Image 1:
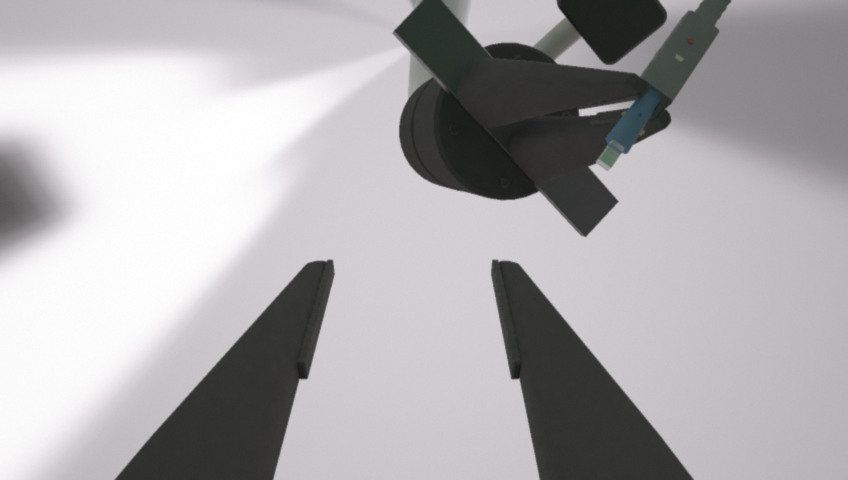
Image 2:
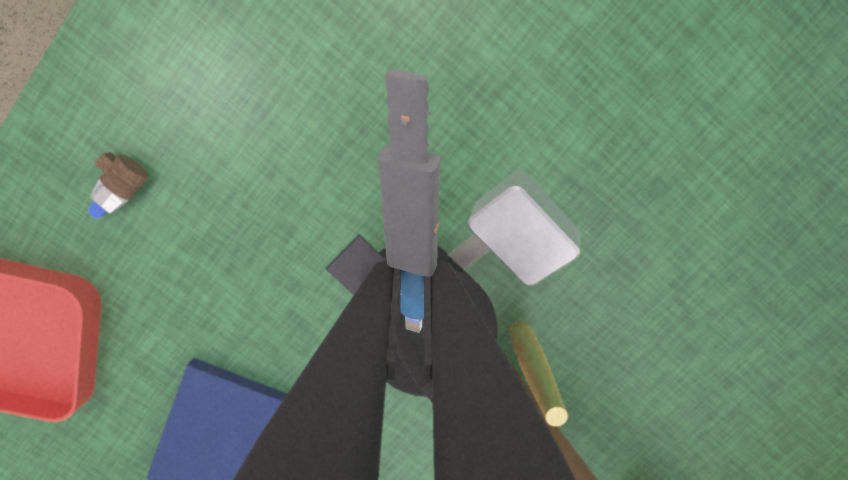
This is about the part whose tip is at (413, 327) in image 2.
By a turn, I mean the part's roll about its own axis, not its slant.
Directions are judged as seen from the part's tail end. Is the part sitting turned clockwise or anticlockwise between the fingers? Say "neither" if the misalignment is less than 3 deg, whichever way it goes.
clockwise
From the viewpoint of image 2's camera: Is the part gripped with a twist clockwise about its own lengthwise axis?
yes
